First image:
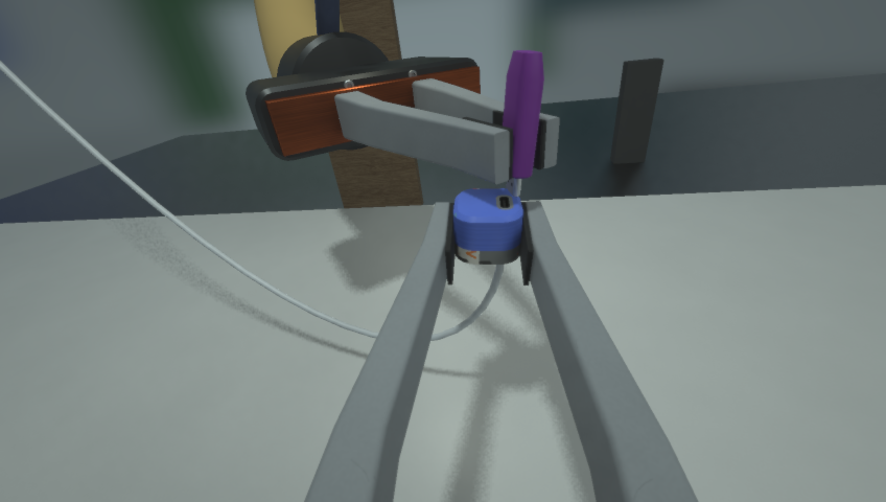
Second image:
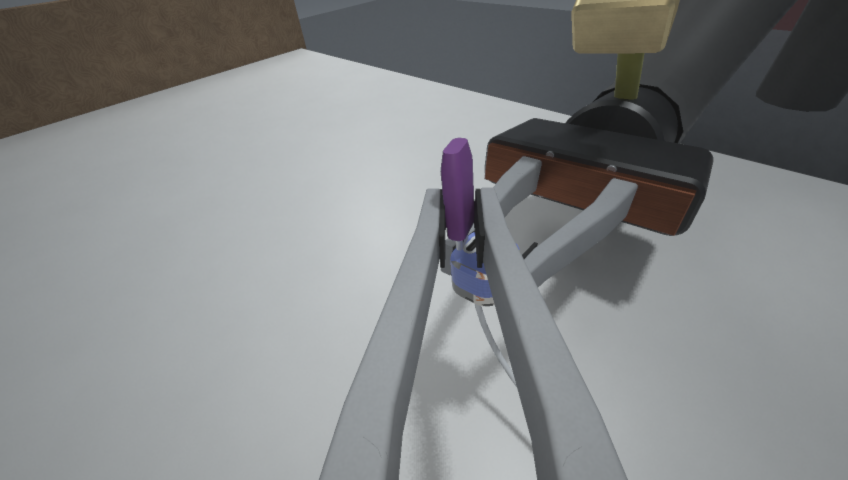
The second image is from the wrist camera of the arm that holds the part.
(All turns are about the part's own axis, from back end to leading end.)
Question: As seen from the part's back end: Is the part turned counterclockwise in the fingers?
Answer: No
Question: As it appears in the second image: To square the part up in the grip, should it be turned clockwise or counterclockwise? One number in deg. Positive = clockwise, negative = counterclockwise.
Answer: -21
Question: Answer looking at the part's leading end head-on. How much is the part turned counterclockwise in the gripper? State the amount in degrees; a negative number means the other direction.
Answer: 21
